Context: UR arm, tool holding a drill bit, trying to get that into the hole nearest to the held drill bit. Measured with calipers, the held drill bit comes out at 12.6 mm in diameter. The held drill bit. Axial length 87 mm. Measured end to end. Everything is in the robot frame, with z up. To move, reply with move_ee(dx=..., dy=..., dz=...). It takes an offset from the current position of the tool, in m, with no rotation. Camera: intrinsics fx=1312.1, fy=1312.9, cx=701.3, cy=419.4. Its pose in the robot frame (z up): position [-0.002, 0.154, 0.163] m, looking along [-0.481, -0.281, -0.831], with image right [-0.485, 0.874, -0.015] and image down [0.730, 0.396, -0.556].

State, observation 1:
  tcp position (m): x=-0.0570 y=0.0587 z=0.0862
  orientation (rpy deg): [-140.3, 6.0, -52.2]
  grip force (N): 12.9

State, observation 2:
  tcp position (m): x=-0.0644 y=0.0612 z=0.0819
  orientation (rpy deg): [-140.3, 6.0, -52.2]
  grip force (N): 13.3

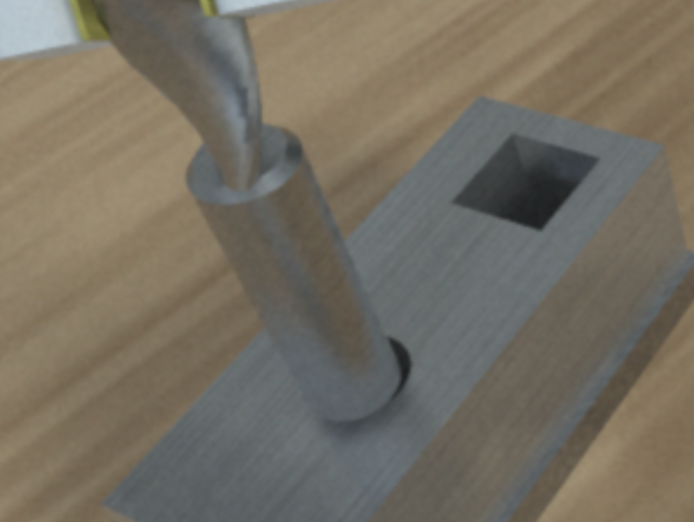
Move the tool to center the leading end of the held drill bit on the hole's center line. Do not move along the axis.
move_ee(dx=-0.0025, dy=-0.0014, dz=-0.0002)
